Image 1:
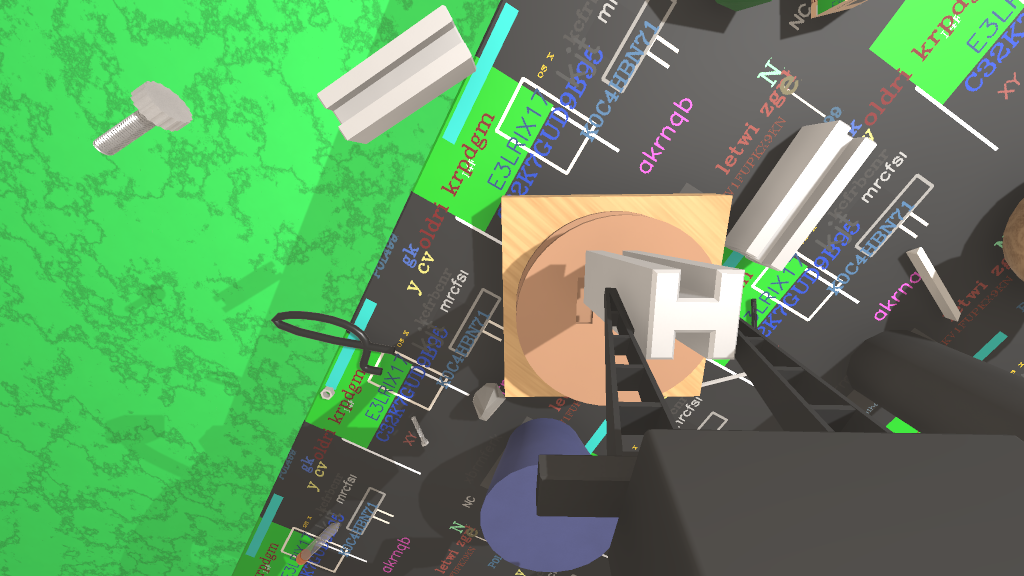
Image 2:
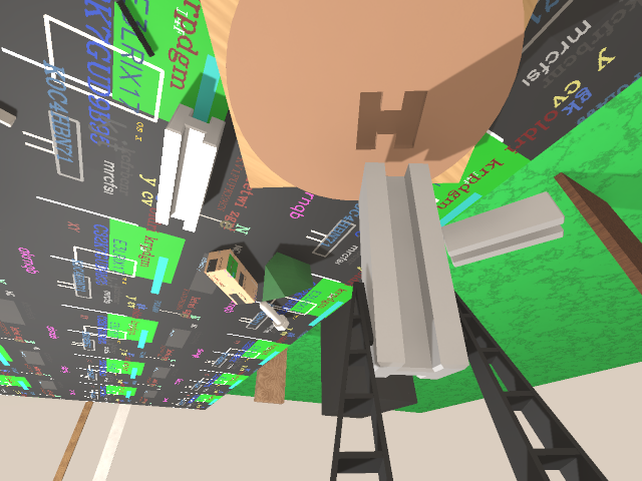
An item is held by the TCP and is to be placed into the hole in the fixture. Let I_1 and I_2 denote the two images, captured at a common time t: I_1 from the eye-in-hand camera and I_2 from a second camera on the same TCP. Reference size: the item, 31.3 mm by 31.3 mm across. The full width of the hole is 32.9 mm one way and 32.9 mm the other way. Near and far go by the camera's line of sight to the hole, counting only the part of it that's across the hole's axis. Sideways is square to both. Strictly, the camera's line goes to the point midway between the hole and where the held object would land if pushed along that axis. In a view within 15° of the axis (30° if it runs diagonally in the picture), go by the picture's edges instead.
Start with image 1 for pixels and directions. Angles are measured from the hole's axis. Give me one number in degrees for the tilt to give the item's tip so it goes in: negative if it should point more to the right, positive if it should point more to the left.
-3°
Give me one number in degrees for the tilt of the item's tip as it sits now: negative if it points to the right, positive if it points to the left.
+3°
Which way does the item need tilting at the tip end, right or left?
Right
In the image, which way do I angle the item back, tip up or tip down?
Tip up
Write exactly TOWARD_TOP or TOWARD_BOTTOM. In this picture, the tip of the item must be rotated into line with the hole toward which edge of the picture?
TOWARD_TOP
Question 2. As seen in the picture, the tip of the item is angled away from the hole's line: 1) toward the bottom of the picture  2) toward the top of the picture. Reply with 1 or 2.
1
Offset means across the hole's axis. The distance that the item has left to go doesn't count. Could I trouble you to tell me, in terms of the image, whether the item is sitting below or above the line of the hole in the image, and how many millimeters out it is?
Above, 23 mm
